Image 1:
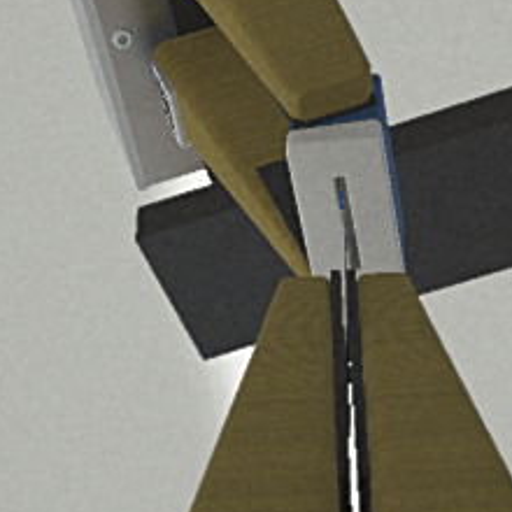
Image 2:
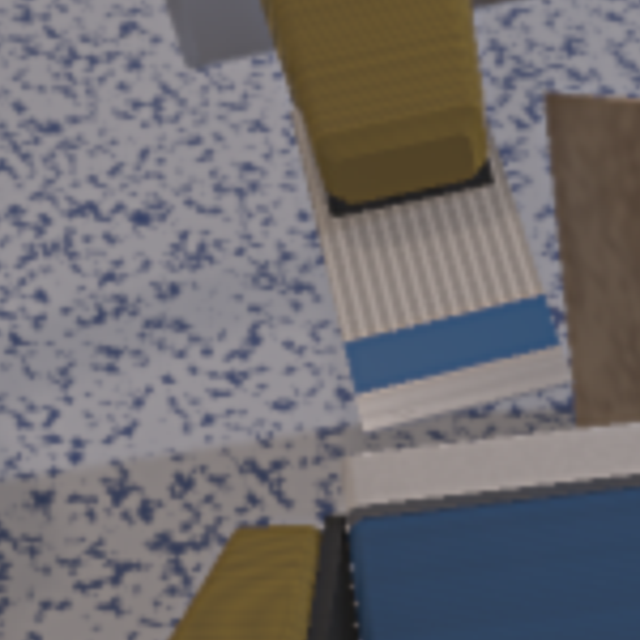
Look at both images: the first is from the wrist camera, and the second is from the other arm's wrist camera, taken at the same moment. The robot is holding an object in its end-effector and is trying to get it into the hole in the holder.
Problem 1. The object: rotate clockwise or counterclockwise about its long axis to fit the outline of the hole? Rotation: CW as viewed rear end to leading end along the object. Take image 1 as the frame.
counterclockwise

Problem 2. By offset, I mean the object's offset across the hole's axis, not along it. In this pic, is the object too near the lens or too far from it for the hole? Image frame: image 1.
Too near

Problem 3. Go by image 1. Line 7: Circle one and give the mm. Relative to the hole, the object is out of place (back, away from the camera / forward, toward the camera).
Forward, toward the camera, 5.2 mm

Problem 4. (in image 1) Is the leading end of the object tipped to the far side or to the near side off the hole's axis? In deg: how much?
far side, 4°

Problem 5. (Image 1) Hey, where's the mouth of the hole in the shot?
(348, 224)

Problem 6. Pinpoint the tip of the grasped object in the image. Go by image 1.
(343, 228)

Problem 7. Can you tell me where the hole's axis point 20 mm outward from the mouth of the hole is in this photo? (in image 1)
(345, 297)

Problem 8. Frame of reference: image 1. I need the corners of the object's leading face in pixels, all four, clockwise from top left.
(339, 180), (342, 180), (347, 274), (344, 274)

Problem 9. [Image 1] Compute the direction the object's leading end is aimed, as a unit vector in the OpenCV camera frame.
[0.00, -0.50, 0.87]

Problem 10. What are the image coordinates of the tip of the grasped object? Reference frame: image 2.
(468, 408)

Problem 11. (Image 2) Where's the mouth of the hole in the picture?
(551, 490)

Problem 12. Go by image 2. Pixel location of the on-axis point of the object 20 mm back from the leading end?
(421, 237)

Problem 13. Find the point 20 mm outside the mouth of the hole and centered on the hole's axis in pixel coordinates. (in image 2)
(513, 298)

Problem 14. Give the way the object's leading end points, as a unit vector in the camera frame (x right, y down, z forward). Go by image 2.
[0.23, 0.76, -0.61]

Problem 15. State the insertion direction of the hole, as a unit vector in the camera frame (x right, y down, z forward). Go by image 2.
[0.16, 0.80, -0.58]

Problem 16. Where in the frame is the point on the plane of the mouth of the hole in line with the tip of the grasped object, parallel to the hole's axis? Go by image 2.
(484, 500)

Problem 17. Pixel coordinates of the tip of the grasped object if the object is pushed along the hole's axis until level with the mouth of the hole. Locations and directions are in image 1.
(345, 197)
